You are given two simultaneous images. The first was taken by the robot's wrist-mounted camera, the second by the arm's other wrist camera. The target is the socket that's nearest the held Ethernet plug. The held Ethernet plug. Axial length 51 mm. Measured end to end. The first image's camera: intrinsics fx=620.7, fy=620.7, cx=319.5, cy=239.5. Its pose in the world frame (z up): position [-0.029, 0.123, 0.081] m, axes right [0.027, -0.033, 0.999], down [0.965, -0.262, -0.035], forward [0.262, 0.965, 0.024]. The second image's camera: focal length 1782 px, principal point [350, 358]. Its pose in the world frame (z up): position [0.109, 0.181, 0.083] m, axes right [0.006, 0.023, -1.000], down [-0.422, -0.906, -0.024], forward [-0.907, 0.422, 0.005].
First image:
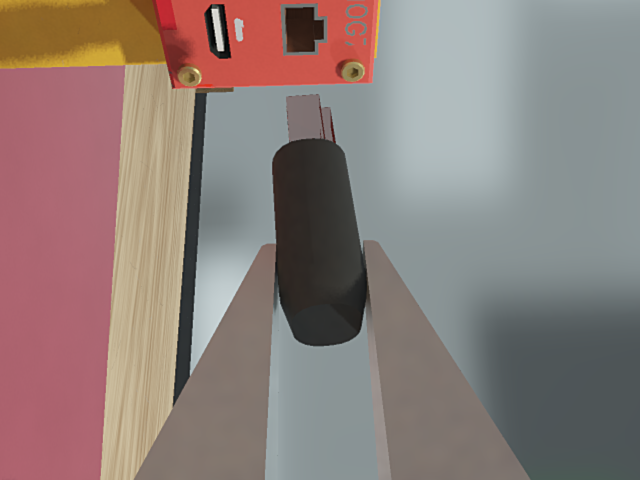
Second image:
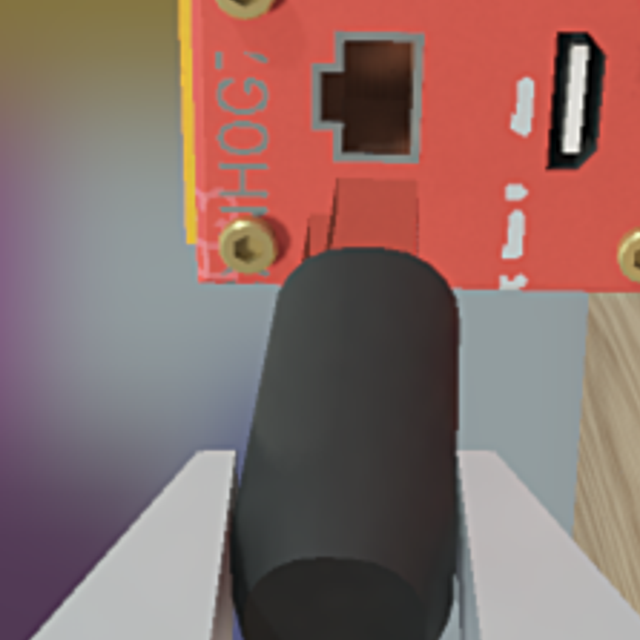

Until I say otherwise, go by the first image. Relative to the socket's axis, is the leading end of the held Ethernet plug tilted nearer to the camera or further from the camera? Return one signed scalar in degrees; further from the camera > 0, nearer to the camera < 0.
+1

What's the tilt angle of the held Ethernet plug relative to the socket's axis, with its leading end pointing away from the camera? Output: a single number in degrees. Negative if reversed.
+1

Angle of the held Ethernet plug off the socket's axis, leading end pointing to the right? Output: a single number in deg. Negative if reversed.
-3

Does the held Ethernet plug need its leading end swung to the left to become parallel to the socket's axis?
no
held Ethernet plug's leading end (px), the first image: [303, 117]
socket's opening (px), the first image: [300, 30]
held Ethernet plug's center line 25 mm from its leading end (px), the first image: [313, 205]
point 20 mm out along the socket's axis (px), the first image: [302, 81]
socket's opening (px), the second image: [377, 98]
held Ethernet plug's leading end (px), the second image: [376, 241]
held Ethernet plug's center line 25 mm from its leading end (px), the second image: [359, 403]
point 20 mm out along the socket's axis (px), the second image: [377, 180]
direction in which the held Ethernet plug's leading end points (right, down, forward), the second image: [0.06, -0.51, 0.86]
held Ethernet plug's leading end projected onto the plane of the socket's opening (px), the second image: [377, 98]
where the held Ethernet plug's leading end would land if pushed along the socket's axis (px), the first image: [300, 30]

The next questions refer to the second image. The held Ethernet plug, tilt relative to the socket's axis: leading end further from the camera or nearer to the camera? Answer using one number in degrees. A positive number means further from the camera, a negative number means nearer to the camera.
-1
